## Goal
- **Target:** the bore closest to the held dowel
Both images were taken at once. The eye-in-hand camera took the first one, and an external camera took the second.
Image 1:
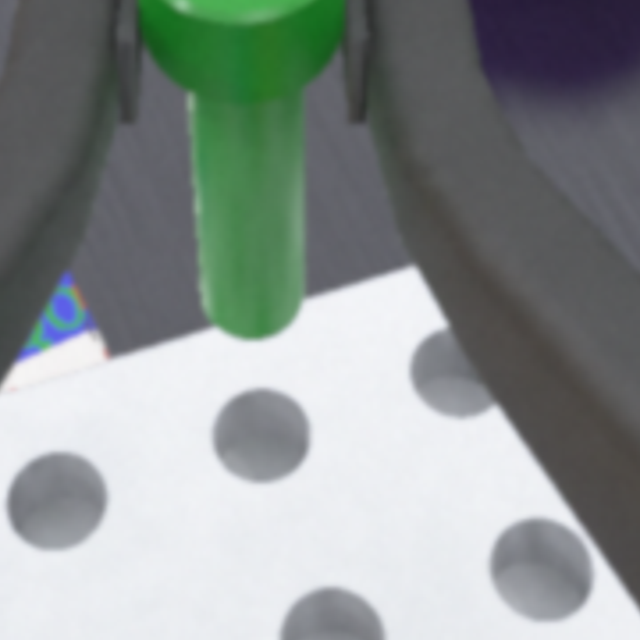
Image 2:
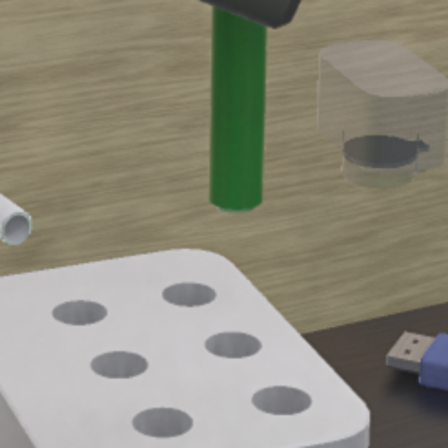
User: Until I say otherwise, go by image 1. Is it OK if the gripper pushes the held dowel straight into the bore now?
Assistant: Yes. It's lined up and straight, so slide it straight in.
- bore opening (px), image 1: (261, 435)
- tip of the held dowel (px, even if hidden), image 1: (253, 300)
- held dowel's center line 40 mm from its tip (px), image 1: (242, 14)
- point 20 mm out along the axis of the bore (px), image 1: (258, 327)
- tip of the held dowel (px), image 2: (235, 204)
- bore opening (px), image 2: (233, 344)
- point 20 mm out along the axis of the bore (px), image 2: (235, 231)
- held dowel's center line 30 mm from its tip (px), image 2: (239, 22)
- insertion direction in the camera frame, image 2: [0.01, 0.91, 0.41]
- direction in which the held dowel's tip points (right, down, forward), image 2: [0.00, 0.91, 0.41]
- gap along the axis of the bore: 24 mm
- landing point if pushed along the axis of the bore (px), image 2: (233, 343)
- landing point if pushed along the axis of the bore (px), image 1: (258, 434)

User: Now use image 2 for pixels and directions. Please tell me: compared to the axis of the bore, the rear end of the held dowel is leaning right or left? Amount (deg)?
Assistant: 0°
